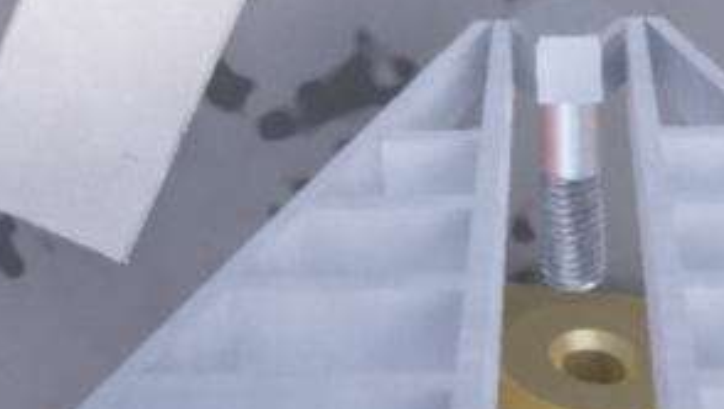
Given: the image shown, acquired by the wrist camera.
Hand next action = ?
Tilt the grasped screw's tail end 7° right and 5° farther from the camera, pivoting on its tip. Move the grasped screw 3.0 mm right and 0.8 mm farther from the camera. Then push it straight in.
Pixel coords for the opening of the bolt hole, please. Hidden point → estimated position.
(595, 356)
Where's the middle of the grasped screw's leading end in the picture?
(573, 273)
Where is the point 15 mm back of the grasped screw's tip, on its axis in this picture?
(570, 133)
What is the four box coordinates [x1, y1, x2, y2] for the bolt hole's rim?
[562, 337, 628, 375]
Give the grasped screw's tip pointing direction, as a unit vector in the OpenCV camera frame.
[0.04, 0.92, 0.38]
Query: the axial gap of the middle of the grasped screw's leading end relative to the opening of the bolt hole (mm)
9.0
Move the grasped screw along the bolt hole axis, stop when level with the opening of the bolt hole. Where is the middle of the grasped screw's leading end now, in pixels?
(563, 356)
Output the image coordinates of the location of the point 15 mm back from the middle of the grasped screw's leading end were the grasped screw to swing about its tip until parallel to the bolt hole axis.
(591, 128)
